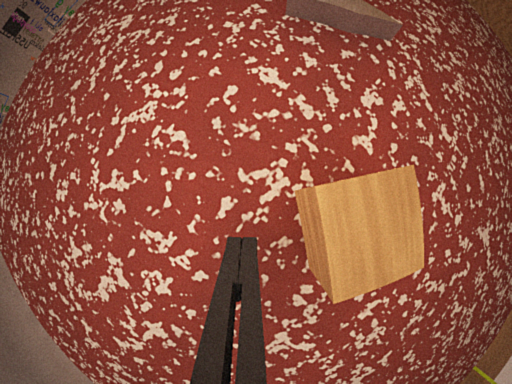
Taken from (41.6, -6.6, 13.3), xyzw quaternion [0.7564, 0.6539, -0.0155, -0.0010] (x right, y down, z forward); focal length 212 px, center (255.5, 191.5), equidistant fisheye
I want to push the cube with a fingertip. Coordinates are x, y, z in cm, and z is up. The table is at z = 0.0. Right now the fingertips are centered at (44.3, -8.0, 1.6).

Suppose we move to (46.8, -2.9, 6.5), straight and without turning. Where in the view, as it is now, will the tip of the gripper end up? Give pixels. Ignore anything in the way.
(372, 311)

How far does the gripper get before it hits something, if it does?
About 4.3 cm
